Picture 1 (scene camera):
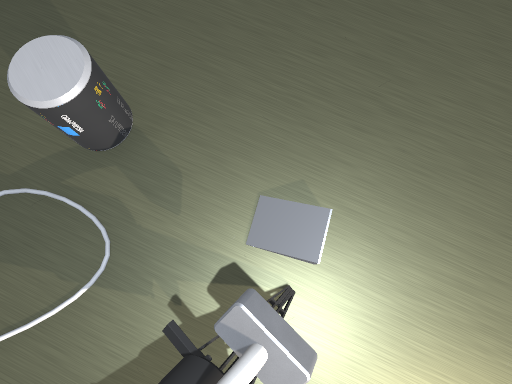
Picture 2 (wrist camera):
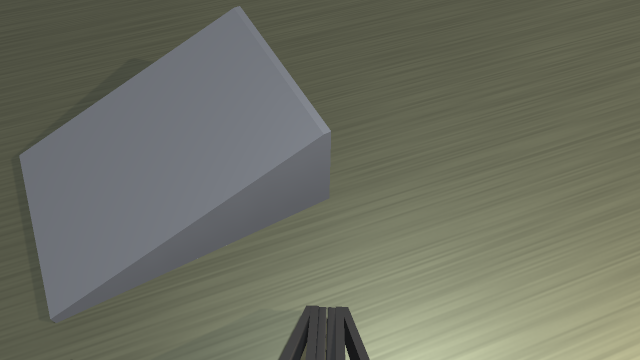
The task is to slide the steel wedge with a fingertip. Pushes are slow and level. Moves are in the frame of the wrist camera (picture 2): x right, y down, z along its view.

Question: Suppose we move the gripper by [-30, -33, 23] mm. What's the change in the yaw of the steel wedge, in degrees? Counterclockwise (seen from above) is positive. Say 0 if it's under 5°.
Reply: 0
